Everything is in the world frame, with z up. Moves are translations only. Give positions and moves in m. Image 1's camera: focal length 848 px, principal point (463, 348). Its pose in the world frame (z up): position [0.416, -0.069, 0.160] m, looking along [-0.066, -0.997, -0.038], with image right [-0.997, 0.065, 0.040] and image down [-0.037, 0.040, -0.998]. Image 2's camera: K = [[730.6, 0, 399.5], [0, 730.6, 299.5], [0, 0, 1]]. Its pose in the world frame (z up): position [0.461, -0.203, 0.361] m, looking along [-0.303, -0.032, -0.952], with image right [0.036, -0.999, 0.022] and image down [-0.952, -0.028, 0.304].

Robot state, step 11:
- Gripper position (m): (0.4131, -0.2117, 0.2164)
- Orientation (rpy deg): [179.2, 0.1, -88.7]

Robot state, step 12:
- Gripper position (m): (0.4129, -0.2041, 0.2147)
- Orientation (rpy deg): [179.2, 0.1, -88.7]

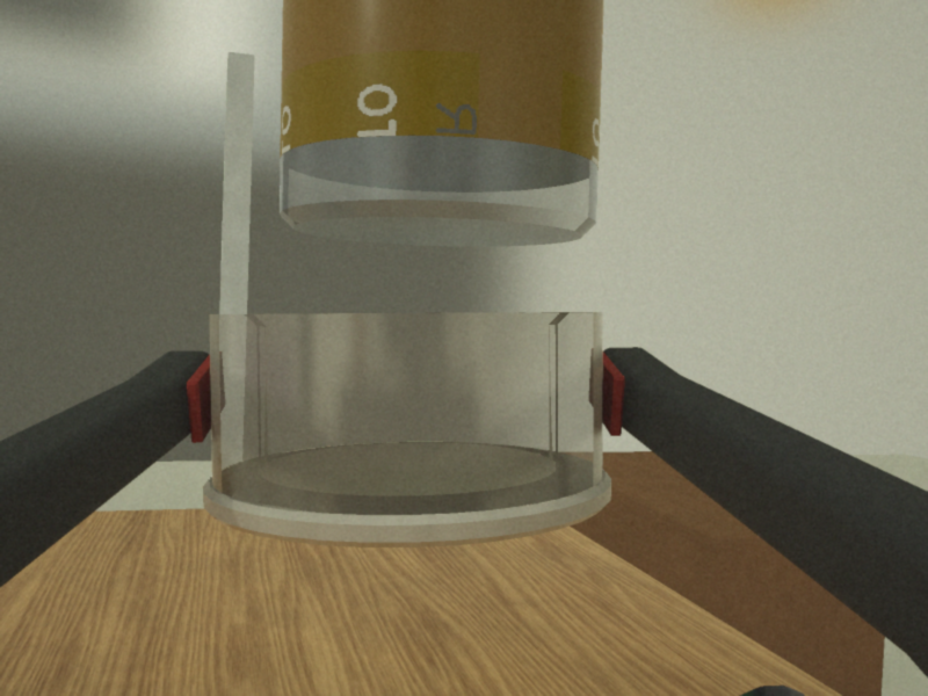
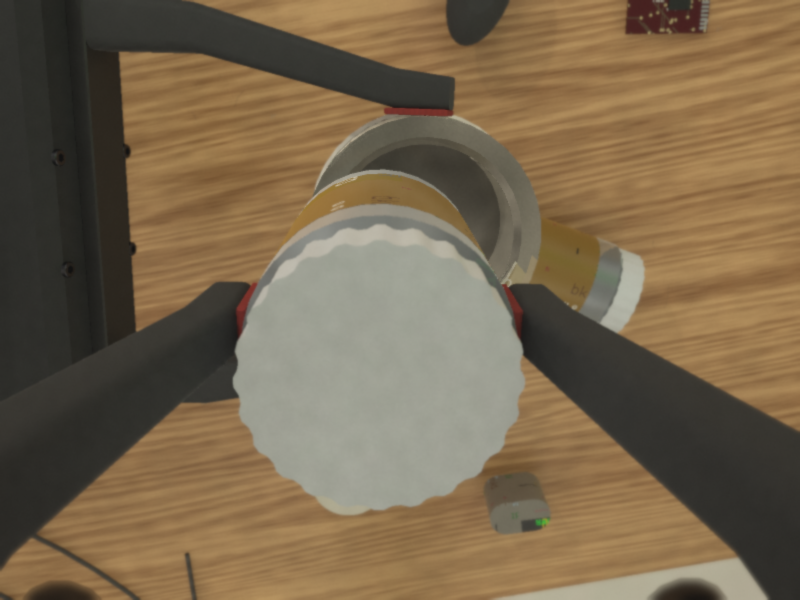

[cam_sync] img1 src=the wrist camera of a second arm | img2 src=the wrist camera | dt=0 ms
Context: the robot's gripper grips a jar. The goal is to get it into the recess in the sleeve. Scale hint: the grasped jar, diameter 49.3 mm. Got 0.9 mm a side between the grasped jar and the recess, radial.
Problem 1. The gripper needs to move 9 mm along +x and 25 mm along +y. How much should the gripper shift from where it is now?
(0.0090, 0.0250, 0.0000)
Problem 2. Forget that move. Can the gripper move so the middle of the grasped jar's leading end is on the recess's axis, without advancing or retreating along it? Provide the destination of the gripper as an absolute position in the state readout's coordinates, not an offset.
(0.4177, -0.2162, 0.2145)
